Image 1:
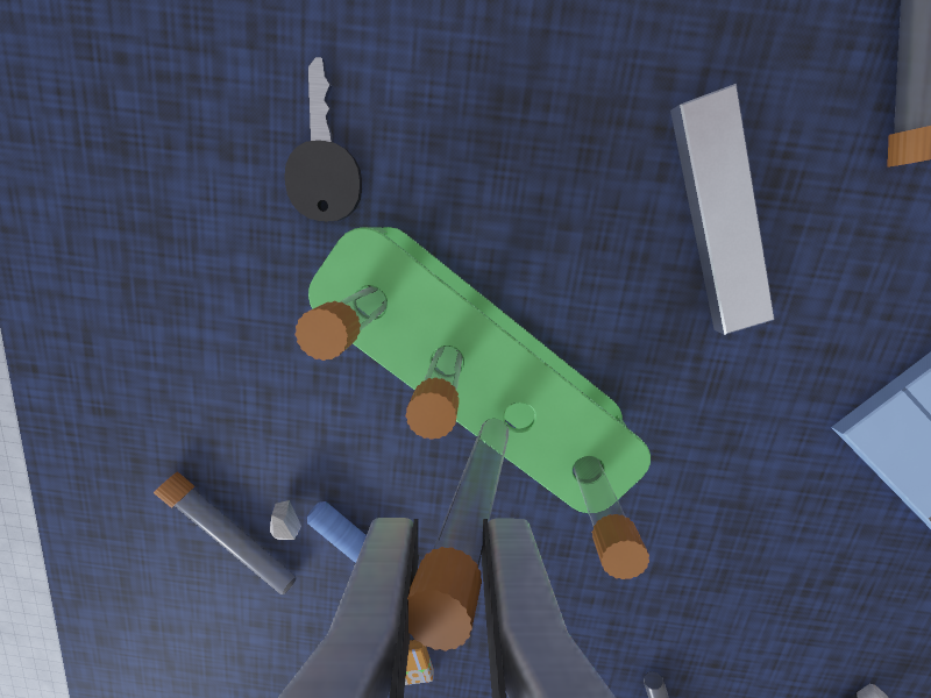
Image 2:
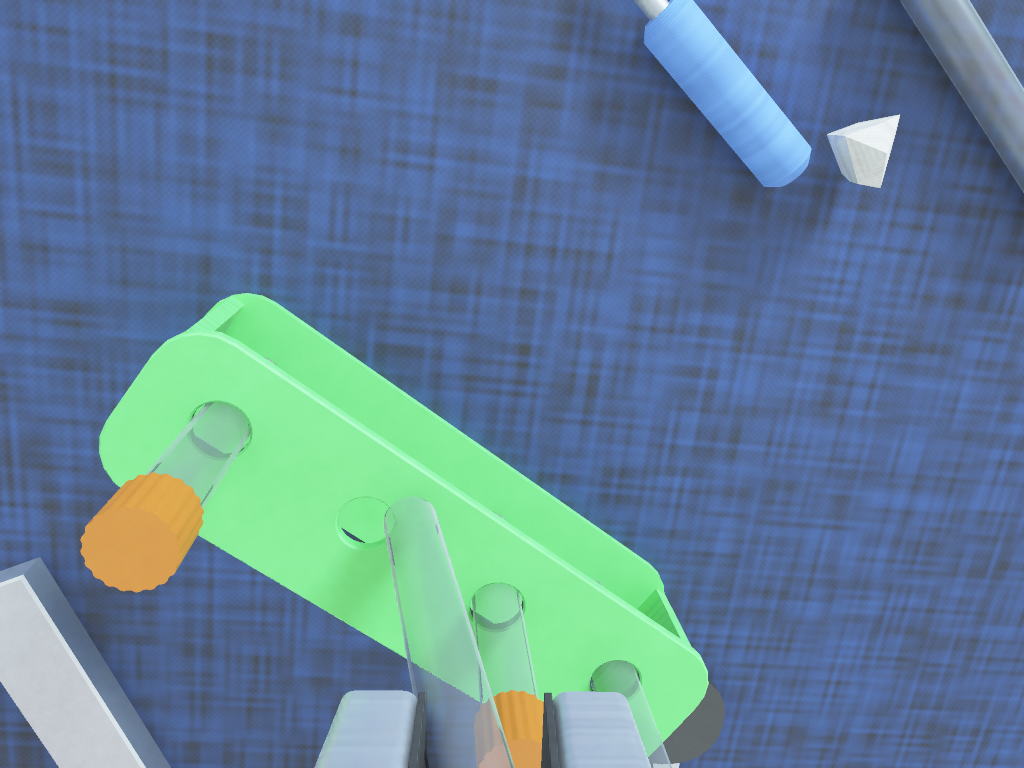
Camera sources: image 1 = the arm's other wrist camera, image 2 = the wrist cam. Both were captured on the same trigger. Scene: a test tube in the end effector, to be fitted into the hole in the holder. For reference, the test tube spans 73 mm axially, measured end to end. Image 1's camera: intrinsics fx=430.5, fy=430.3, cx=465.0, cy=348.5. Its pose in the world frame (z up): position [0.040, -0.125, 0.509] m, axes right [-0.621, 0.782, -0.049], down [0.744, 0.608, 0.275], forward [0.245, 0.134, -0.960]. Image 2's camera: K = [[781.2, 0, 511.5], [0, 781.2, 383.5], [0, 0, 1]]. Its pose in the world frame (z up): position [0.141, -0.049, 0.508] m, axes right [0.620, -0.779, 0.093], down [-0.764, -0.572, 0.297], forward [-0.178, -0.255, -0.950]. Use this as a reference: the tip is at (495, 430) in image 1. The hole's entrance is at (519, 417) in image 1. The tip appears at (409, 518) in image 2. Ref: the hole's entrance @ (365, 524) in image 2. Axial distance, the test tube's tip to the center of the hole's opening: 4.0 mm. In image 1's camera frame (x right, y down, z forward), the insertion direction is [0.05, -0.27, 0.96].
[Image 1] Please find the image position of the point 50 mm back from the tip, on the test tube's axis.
(464, 529)
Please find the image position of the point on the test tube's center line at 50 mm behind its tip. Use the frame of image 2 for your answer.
(460, 726)
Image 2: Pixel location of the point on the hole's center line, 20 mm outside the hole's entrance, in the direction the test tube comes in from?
(354, 584)
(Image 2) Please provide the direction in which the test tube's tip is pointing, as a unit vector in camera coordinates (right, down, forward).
[-0.24, -0.33, 0.92]
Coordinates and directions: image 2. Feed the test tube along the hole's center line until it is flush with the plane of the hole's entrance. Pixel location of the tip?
(410, 507)
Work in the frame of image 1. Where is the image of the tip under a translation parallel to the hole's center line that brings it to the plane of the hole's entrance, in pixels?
(494, 425)
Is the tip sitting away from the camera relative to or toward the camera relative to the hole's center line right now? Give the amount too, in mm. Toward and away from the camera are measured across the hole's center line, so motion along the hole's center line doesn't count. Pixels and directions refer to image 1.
away, 2 mm
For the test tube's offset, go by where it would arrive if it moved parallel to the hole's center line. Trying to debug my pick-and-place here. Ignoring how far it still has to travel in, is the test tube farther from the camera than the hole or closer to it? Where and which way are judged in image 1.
Farther
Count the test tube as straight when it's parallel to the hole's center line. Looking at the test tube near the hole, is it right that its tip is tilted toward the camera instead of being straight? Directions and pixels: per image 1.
No
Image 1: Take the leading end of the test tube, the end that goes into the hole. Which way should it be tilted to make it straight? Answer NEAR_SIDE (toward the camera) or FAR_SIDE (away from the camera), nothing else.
NEAR_SIDE
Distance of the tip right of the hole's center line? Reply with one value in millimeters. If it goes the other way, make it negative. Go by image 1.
-8
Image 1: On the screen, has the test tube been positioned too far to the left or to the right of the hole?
It has been positioned too far to the left.
